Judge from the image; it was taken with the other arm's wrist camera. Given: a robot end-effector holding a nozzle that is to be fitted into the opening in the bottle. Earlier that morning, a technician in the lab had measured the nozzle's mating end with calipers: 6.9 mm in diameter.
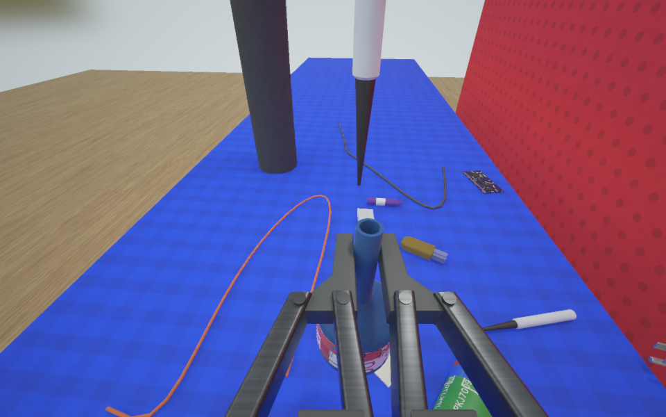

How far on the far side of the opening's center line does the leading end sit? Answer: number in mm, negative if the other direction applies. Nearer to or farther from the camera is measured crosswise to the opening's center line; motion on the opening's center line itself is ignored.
+16.5

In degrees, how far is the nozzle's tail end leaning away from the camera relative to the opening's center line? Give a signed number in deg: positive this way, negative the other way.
-1.7

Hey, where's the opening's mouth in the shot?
x=369, y=227

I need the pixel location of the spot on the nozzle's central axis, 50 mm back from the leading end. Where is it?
x=367, y=51

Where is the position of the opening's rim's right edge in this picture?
x=380, y=228

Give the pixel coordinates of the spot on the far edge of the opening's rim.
x=370, y=220

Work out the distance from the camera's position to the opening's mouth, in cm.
11.1 cm

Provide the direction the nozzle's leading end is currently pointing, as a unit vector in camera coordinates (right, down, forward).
[0.01, 0.78, 0.62]

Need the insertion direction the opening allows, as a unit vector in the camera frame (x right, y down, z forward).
[-0.03, 0.80, 0.60]

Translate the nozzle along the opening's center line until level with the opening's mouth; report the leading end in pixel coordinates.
x=357, y=201

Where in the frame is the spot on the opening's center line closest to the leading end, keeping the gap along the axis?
x=372, y=209
